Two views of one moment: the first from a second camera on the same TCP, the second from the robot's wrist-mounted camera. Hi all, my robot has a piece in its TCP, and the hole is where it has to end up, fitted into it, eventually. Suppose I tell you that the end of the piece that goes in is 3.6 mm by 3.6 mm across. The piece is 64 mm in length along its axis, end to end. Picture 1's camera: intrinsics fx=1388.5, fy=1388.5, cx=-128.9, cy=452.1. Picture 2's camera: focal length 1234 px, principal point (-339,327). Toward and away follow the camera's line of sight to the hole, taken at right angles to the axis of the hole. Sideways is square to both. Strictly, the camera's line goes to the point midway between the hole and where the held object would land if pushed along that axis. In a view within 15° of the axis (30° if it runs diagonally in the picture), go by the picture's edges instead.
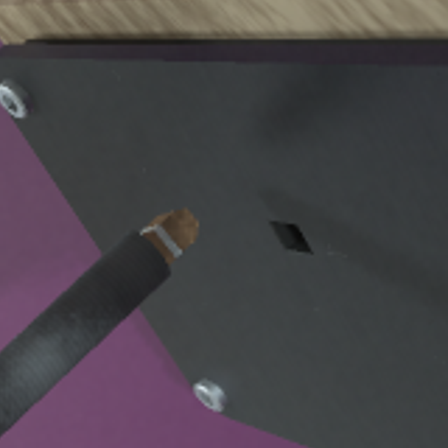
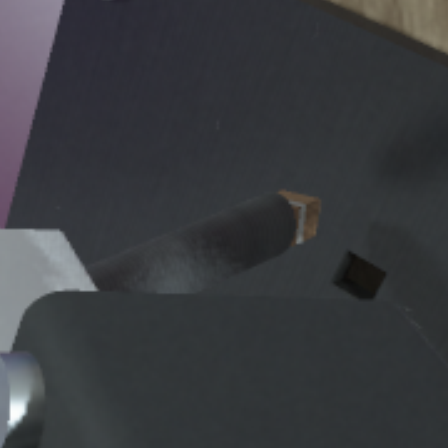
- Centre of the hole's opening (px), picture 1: (291,238)
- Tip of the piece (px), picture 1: (188,216)
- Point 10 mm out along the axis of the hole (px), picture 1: (224,307)
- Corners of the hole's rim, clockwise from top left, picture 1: (269,221), (296,226), (313,256), (286,250)
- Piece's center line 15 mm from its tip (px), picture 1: (82,316)
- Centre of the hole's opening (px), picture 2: (357,278)
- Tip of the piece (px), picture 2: (309,208)
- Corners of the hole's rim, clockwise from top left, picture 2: (347,251), (384,273), (367,306), (331,284)
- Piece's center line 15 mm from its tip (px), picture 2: (205,253)
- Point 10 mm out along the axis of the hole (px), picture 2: (292,312)
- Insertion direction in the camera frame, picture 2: [0.84, -0.33, 0.43]
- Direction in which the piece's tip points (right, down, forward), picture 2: [0.84, -0.30, 0.45]
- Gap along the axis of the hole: 0.006 m
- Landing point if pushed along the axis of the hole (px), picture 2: (348,190)
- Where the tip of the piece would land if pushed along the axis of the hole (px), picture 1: (228,176)

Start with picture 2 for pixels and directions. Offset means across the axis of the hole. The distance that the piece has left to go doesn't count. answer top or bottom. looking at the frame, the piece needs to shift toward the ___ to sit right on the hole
bottom

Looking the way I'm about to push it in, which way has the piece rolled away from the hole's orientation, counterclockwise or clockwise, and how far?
Counterclockwise, 17°.

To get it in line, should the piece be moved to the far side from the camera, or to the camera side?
To the far side from the camera, 4 mm.

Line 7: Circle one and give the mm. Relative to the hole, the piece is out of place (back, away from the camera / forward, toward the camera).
Forward, toward the camera, 4 mm

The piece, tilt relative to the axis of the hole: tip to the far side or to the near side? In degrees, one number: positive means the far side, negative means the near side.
2

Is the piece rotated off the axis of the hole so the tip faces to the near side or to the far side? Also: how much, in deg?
2 degrees to the far side

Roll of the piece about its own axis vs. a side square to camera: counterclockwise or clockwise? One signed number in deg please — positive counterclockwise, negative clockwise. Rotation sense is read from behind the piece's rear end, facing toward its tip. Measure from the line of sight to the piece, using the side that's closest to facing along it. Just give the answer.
-35

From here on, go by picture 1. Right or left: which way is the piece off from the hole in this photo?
It's off to the left.

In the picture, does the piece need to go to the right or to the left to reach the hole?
It needs to go to the right.
